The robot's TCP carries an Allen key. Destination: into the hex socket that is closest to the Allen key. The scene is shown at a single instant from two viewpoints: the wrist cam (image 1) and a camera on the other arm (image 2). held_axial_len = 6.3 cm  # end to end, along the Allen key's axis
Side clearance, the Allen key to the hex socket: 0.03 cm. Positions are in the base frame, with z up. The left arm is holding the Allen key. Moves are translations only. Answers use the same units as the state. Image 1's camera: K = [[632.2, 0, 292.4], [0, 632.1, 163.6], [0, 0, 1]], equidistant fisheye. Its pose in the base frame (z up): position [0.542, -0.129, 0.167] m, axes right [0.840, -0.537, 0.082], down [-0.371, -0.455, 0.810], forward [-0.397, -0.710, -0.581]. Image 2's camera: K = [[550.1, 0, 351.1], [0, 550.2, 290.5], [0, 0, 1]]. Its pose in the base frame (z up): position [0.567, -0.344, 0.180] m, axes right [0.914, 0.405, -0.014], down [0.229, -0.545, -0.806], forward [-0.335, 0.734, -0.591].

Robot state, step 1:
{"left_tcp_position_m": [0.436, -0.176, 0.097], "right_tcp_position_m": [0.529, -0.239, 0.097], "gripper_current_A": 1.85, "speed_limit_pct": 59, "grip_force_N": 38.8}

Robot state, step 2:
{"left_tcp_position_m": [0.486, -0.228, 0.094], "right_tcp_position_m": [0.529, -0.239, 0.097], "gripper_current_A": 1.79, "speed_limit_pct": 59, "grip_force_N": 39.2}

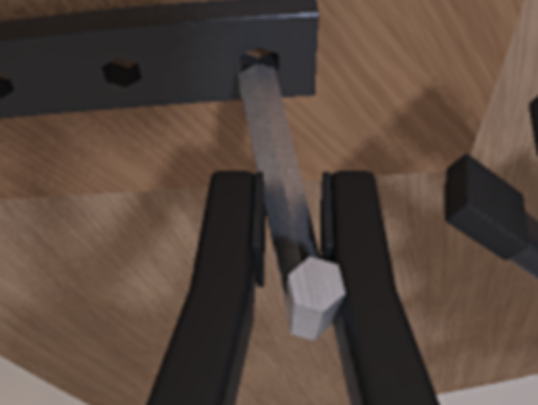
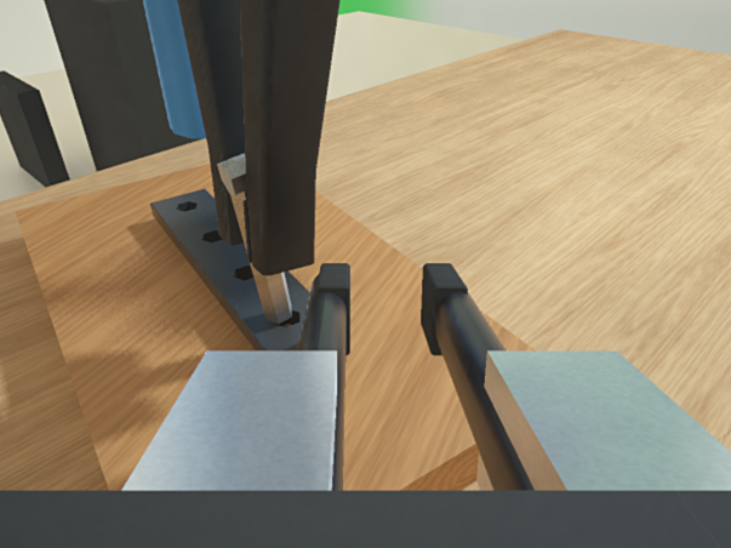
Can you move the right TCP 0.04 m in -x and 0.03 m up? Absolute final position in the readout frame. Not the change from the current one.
[0.489, -0.239, 0.127]
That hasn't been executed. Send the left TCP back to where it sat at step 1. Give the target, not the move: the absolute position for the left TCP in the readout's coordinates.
[0.436, -0.176, 0.097]
